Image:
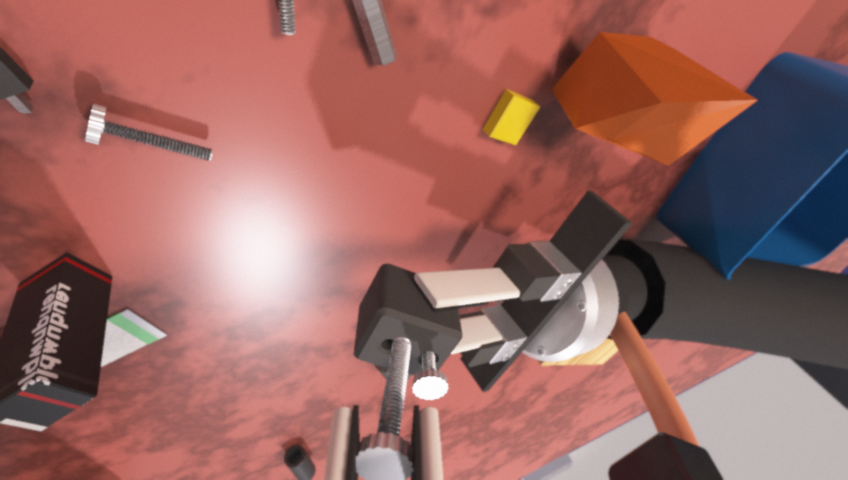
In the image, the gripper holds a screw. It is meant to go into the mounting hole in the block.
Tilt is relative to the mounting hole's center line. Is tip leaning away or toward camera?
away
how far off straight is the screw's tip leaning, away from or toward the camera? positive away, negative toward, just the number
+5°
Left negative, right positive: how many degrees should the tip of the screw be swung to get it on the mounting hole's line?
-6°
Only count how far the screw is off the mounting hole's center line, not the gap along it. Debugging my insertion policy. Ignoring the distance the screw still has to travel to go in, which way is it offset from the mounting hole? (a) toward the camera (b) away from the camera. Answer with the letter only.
a
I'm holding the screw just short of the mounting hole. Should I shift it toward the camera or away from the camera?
I should shift it away from the camera.
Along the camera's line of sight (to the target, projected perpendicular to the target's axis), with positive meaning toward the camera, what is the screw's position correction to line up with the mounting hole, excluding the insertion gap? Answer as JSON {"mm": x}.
{"mm": -30}
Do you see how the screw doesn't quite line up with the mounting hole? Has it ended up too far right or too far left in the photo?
It's ended up too far right.
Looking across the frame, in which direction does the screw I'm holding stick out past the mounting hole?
To the right.
